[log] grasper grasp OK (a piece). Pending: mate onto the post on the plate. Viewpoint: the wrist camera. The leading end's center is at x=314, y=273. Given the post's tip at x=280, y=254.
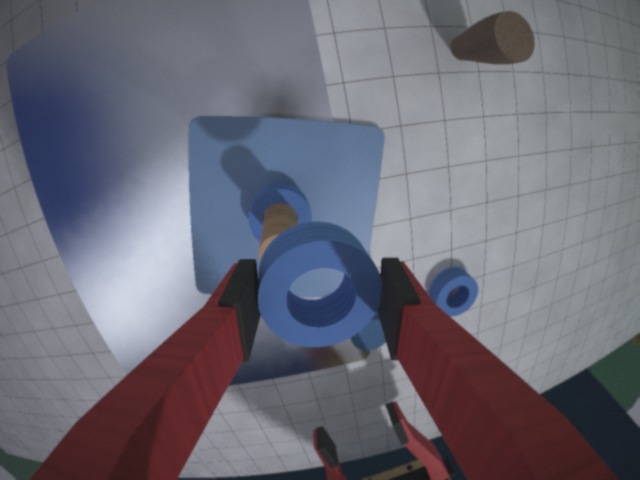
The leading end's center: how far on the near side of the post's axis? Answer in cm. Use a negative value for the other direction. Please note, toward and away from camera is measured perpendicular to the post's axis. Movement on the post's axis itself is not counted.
0.88
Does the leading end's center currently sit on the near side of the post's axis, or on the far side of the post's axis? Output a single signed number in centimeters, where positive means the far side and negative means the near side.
-0.88
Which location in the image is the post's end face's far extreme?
x=283, y=274
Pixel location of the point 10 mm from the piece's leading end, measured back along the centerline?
x=318, y=289
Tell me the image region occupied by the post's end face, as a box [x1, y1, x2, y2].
[258, 234, 302, 274]
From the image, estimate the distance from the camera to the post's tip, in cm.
14.0 cm
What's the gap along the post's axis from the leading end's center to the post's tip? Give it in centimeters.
3.54 cm
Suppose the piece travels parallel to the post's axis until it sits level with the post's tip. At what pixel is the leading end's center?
x=305, y=233
